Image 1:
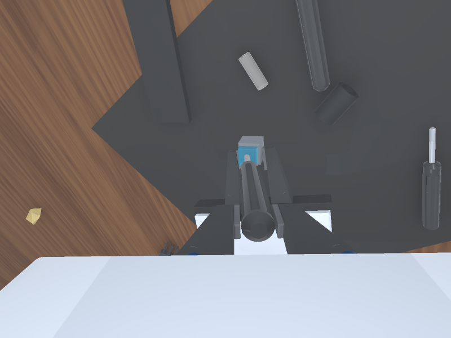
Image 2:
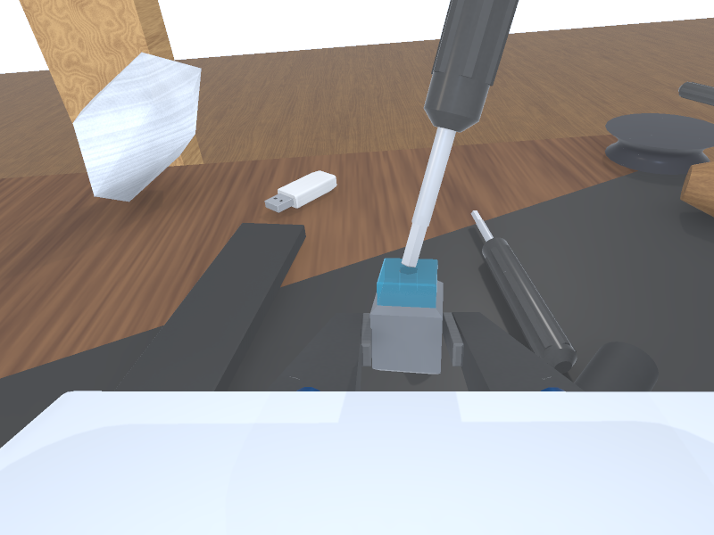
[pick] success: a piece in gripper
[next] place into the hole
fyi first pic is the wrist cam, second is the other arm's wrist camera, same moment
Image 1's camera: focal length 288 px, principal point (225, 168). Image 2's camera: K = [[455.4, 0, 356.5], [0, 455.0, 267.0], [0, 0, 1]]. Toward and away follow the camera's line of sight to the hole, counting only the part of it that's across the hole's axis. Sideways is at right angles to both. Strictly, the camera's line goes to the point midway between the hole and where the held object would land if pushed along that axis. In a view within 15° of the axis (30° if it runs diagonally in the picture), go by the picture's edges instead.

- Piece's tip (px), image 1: (246, 156)
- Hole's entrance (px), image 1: (247, 158)
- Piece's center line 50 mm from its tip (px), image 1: (250, 179)
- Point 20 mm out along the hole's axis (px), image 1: (240, 170)
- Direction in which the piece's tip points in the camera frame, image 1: [0.03, -0.28, 0.96]
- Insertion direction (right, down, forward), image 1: [0.27, -0.44, 0.85]
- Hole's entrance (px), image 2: (408, 270)
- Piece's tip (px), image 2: (408, 264)
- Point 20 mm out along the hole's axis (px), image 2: (408, 185)
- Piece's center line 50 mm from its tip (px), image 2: (474, 33)
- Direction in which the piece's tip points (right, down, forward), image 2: [-0.23, 0.93, 0.30]
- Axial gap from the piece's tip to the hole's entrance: 1 mm
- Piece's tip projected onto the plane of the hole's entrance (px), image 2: (408, 267)
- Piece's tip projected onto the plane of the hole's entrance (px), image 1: (247, 156)
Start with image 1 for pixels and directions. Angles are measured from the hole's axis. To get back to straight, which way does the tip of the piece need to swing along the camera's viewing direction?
Toward the camera
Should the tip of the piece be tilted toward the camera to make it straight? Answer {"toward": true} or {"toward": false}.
{"toward": true}
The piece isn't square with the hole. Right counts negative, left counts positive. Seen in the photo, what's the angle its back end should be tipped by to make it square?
8.4°
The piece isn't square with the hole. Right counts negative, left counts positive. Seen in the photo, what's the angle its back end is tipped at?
-8.4°
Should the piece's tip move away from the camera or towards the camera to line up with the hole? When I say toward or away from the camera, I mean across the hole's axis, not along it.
Away
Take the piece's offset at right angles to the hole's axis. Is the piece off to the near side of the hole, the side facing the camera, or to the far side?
near
